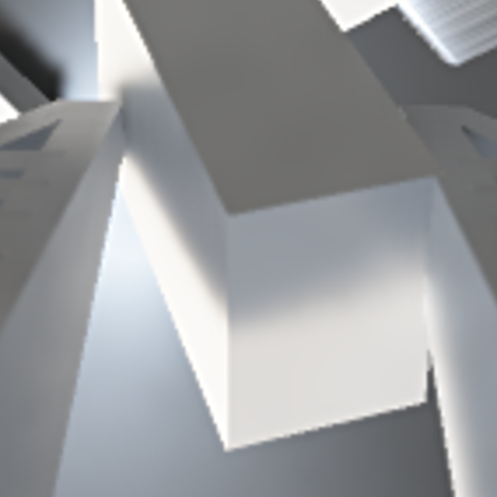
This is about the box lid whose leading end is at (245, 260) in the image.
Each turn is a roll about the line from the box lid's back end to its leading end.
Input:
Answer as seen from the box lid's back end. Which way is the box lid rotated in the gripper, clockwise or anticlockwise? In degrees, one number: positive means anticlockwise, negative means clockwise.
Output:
19
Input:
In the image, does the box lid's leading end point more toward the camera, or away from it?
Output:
Away
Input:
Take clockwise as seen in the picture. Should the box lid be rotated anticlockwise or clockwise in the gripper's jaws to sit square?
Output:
Clockwise
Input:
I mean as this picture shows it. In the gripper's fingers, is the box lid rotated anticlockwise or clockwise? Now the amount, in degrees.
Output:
Anticlockwise, 19 degrees
